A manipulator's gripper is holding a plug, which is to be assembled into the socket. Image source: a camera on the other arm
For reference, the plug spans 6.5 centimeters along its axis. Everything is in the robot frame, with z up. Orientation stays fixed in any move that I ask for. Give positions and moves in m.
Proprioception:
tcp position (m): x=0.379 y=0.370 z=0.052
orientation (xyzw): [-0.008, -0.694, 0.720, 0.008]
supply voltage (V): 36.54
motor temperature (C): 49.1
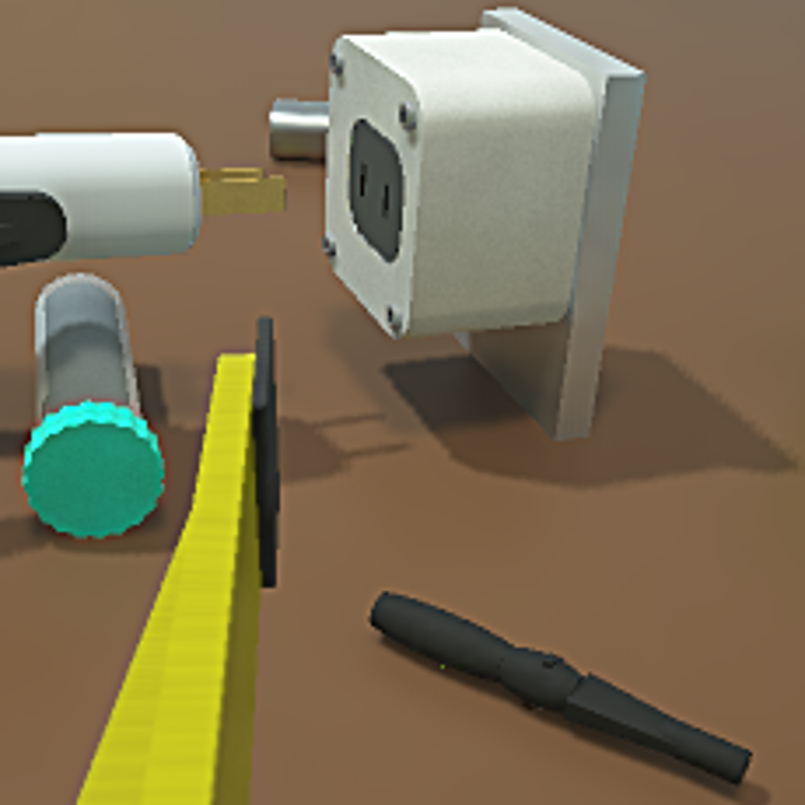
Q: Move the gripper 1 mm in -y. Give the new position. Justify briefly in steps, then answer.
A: Now at x=0.379 y=0.370 z=0.052
Move by x=0.000 y=-0.001 z=0.000
x: 0.379 + 0.000 = 0.379
y: 0.370 - 0.001 = 0.369
z: 0.052 + 0.000 = 0.052
Answer: x=0.379 y=0.369 z=0.052
